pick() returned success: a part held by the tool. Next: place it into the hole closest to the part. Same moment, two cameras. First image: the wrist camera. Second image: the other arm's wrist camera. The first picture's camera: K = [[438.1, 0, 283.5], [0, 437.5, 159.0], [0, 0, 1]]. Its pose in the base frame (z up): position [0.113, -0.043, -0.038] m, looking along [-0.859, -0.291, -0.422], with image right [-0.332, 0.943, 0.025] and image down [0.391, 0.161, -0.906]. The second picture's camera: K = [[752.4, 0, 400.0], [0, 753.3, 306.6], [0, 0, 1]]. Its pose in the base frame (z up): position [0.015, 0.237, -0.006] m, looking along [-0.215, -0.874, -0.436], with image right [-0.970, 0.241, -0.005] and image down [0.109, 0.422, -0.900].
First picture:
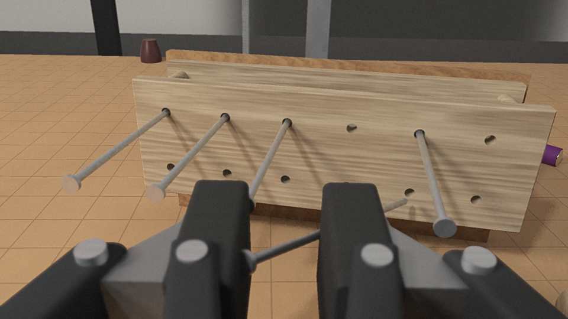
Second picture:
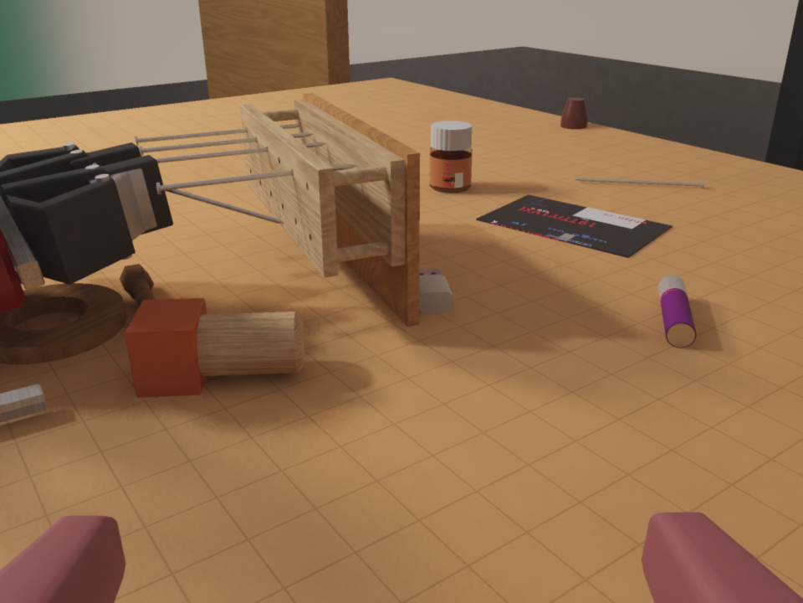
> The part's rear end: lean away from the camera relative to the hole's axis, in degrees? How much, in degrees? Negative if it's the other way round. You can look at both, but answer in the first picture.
-24
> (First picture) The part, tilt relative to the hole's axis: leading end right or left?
Right
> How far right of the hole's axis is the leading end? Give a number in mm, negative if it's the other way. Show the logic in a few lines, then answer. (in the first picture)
Leading end at (407, 200), hole at (409, 192)
Gap along the axis ≈ 4.3 mm
Pushed straight in, it lands at (406, 193)
Its miss has a component of 3.0 px left
Scale that way ≈ 3.35 px/mm
Offset = 3.0 / 3.35 = 0.9 mm
=> -0.9
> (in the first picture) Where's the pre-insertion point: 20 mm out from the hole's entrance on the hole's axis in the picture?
(415, 228)
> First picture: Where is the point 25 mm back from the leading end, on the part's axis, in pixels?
(373, 213)
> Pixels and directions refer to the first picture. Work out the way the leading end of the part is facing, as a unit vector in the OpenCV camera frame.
[0.58, -0.06, 0.81]
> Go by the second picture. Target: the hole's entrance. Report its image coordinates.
(295, 221)
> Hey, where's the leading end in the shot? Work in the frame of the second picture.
(284, 223)
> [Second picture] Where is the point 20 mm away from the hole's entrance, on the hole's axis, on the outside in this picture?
(245, 228)
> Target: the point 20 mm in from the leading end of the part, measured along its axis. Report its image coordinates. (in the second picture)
(234, 208)
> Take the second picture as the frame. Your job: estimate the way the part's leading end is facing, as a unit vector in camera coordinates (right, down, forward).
[0.96, 0.27, 0.06]
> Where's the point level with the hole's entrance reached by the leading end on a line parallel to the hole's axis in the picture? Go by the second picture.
(295, 221)
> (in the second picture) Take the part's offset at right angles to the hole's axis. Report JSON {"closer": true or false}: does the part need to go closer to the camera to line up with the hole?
{"closer": true}
